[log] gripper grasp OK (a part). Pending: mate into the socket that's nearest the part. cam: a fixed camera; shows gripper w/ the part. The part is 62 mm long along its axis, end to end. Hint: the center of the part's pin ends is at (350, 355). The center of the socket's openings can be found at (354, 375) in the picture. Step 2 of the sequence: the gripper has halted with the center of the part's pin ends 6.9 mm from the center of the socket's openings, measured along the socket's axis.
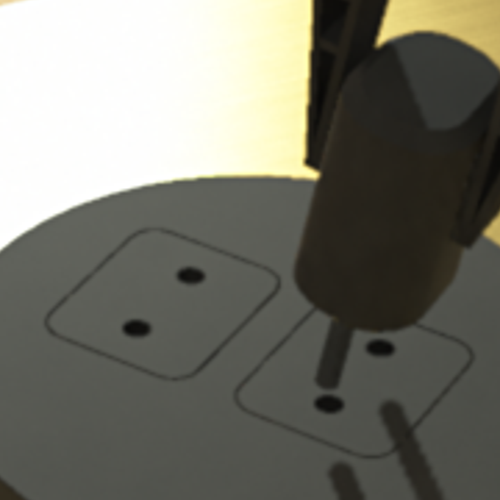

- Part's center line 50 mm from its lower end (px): (414, 134)
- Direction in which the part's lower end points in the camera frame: [-0.17, 0.81, 0.57]
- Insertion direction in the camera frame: [-0.02, 0.86, 0.50]
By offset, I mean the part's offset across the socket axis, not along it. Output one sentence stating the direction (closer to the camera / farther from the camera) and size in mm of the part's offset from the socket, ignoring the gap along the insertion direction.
The part is 3.2 mm closer to the camera.
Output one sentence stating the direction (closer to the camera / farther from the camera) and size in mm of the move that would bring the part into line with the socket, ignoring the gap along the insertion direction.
Move it 3.2 mm farther from the camera.
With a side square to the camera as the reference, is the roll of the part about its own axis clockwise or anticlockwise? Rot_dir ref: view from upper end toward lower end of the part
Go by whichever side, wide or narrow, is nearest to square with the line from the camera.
Clockwise
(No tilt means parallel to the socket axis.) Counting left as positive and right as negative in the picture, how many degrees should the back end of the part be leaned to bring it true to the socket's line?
9°
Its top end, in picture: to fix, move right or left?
left
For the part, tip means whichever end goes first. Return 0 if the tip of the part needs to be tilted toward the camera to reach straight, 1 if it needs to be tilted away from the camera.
0
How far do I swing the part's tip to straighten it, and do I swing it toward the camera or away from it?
4°, toward the camera
